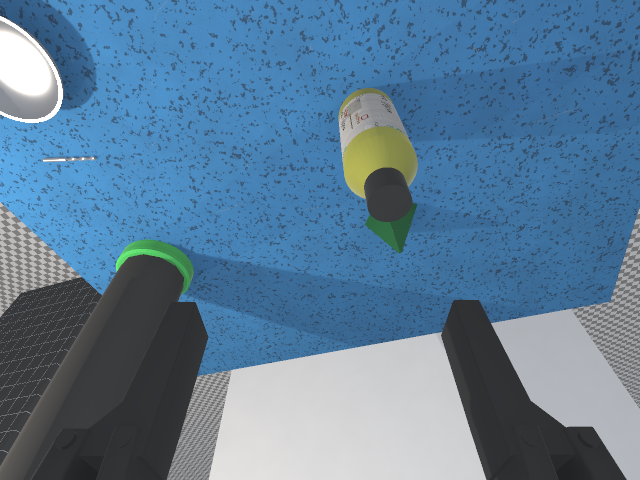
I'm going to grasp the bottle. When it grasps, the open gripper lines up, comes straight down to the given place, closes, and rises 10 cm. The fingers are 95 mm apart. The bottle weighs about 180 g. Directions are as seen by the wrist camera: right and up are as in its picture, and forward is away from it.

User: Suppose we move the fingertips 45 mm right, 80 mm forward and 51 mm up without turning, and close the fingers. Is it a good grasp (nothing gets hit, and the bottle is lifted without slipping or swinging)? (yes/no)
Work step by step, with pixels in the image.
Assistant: Open fingertips: (318, 208) and (472, 207)
Their height above the table: 149 mm
Way in: clear.
Between the pads: nothing. They close 4 mm short of it.
Answer: no

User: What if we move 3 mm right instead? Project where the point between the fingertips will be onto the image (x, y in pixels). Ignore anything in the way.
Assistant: (330, 319)

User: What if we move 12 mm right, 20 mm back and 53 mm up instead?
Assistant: (360, 175)

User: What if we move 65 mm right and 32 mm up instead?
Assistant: (490, 237)
